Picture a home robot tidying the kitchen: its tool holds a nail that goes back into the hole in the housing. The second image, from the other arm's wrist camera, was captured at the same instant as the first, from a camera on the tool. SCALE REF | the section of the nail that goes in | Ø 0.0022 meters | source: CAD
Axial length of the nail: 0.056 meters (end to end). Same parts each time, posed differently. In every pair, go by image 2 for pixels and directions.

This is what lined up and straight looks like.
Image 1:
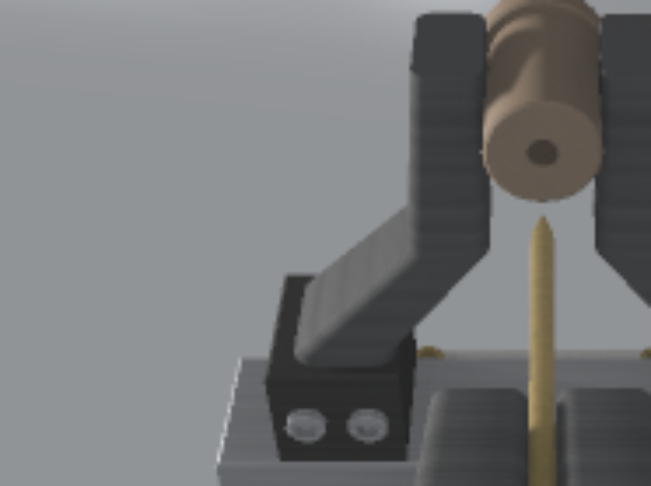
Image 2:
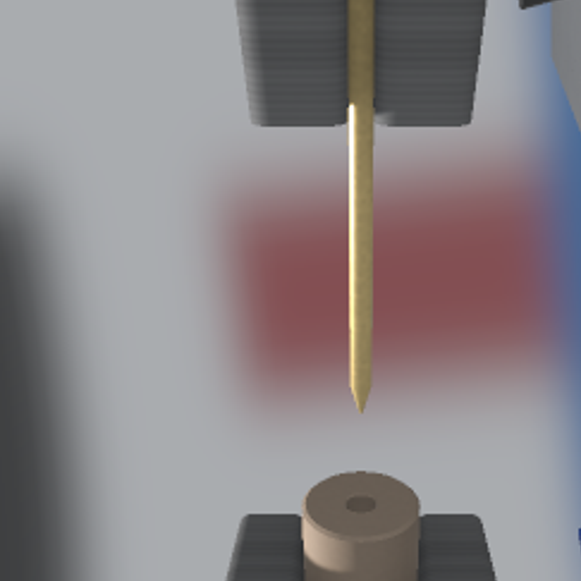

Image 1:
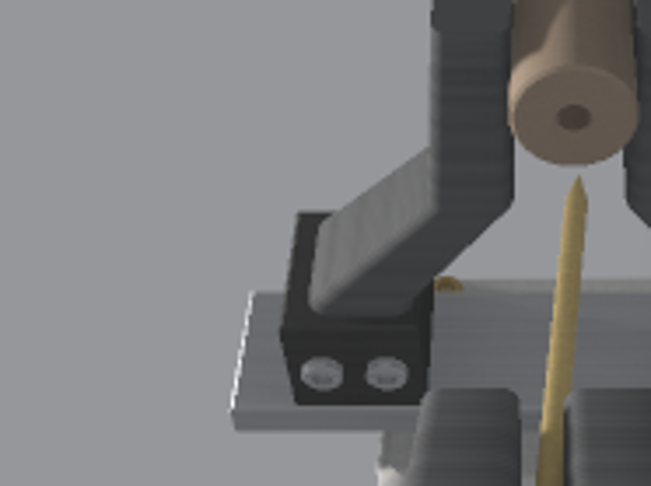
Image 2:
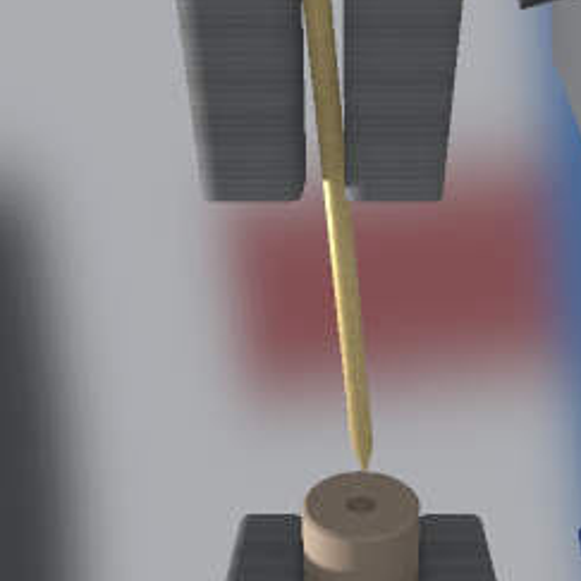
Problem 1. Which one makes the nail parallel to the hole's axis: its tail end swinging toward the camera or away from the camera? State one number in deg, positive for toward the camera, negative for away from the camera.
-2.6
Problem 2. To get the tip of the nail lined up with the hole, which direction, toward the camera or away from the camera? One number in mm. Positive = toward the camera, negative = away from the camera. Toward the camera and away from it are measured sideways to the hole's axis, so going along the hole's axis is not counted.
-3
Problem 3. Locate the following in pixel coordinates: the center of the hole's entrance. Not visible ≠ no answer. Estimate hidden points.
(361, 502)
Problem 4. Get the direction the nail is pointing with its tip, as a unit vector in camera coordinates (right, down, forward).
[0.08, 0.84, 0.54]

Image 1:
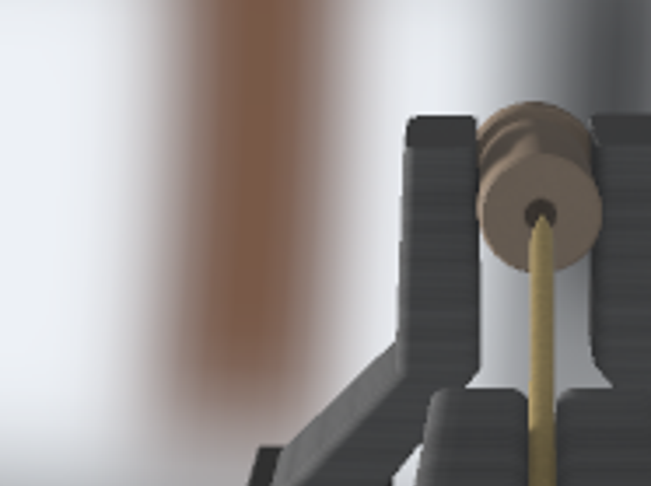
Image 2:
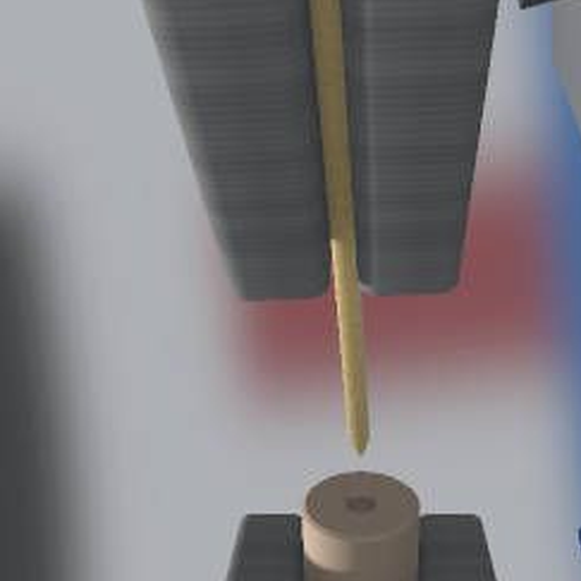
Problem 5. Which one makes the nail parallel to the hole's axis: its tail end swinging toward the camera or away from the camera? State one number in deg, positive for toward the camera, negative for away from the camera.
-21.1
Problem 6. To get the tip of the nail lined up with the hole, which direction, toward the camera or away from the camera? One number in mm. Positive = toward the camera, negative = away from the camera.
1
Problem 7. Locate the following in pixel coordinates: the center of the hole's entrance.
(361, 502)
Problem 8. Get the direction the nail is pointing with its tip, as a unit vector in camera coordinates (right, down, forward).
[0.04, 0.62, 0.78]
